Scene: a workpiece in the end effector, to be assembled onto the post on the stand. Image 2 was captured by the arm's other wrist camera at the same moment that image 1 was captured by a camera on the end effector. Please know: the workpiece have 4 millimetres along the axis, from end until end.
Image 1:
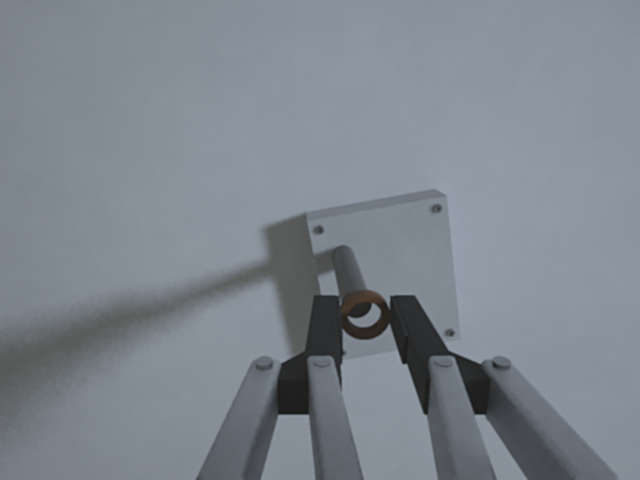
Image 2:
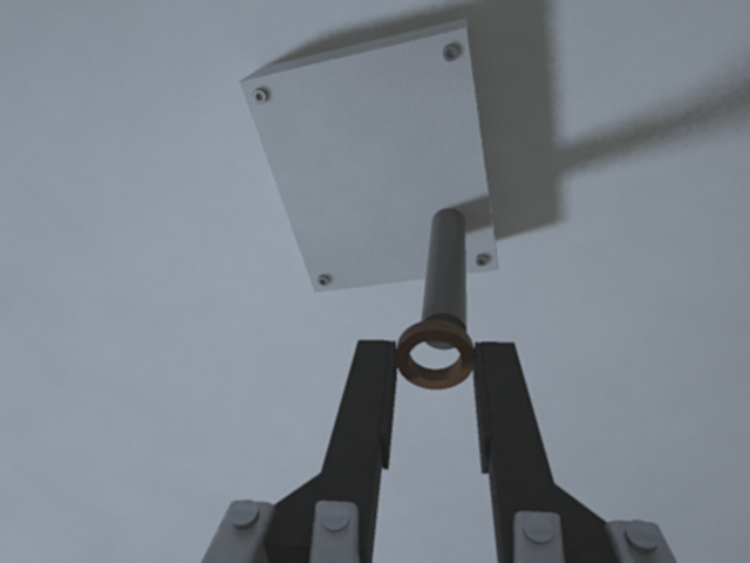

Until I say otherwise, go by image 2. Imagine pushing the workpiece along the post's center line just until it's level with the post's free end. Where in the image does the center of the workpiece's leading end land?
(436, 331)
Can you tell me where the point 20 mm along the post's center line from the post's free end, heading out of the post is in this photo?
(440, 389)
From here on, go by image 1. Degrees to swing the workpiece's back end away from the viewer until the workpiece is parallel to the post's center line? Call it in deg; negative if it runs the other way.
0
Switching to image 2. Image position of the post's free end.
(443, 332)
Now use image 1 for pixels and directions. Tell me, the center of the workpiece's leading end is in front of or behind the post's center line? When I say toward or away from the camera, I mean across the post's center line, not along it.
Behind
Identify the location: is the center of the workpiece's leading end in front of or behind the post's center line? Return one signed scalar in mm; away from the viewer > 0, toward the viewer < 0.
0.6
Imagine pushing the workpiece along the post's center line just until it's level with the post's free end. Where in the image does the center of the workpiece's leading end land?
(361, 304)
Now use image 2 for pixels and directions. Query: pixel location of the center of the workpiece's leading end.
(434, 349)
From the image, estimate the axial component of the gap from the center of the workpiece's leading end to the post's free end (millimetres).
6.9 mm
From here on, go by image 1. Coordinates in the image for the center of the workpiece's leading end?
(363, 312)
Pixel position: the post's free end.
(356, 304)
